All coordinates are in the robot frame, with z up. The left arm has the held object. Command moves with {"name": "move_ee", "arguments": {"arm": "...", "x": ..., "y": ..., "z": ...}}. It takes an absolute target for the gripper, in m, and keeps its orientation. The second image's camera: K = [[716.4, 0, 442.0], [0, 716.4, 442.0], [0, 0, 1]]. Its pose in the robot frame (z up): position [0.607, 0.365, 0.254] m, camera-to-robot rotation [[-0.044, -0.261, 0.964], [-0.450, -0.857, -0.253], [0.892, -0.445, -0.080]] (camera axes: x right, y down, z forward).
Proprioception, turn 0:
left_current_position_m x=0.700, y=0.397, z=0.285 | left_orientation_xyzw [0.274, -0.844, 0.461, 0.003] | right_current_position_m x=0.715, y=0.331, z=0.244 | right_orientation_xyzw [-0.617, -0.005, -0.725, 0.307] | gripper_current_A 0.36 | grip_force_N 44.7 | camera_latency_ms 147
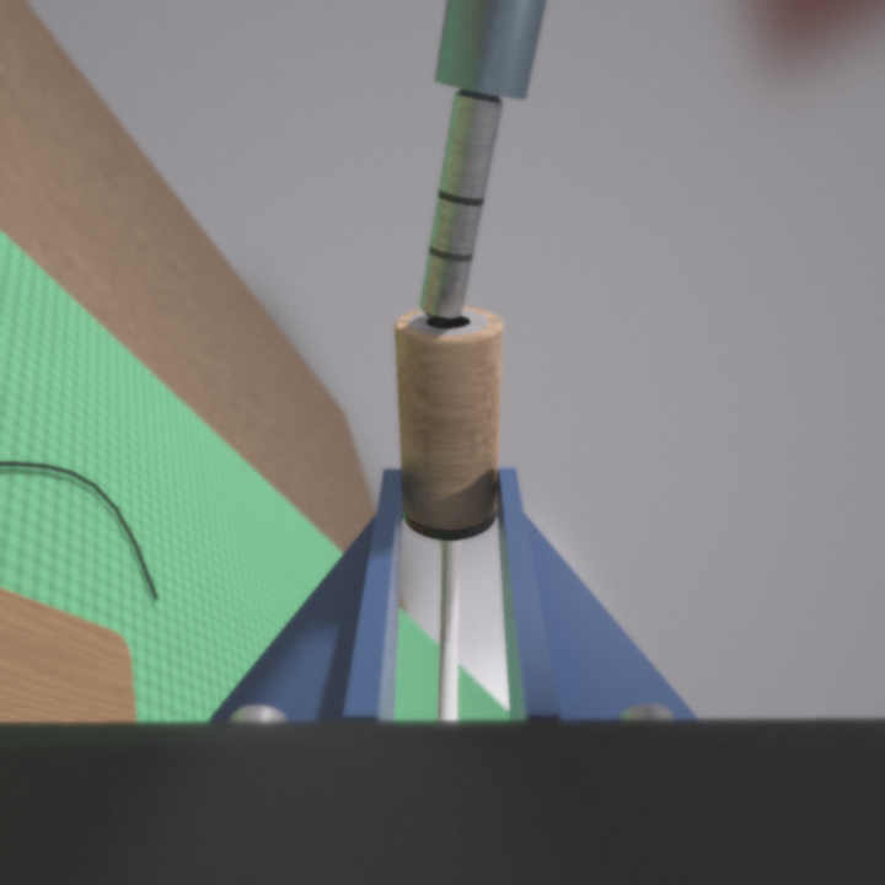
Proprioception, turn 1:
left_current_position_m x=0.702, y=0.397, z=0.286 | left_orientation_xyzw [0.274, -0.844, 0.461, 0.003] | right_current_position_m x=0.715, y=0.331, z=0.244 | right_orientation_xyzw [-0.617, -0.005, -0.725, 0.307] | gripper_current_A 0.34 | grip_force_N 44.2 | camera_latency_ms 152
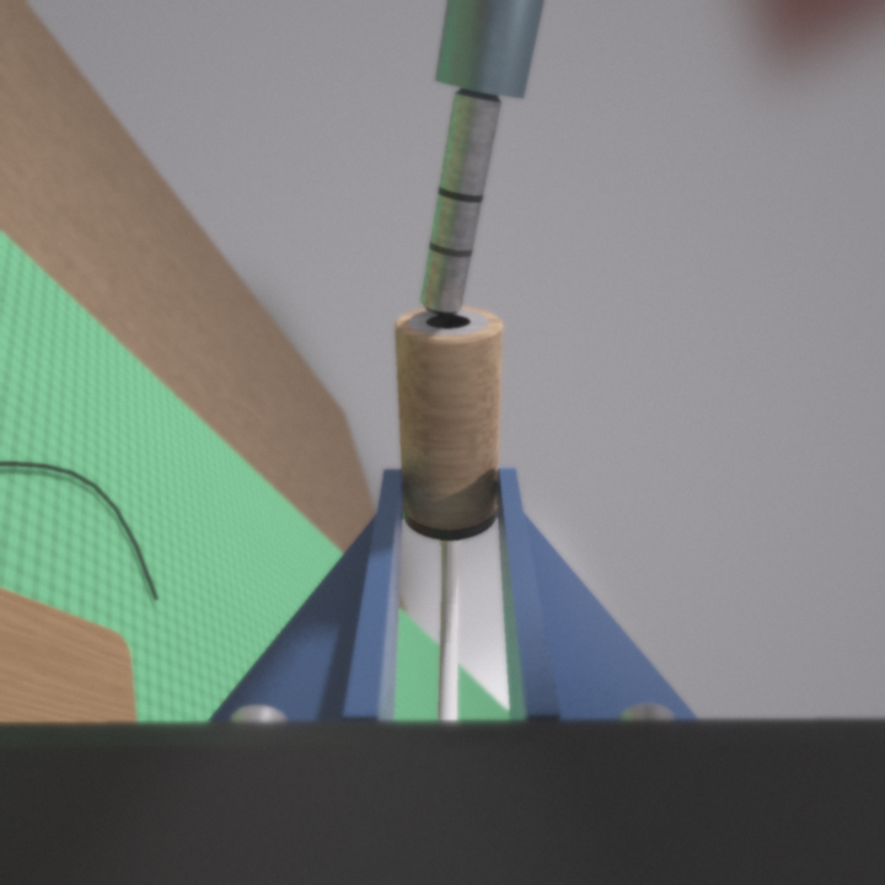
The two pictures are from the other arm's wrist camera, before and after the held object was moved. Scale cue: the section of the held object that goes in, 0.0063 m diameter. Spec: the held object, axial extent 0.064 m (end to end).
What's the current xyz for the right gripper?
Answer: x=0.715, y=0.331, z=0.244
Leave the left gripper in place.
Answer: {"name": "move_ee", "arguments": {"arm": "left", "x": 0.702, "y": 0.397, "z": 0.286}}
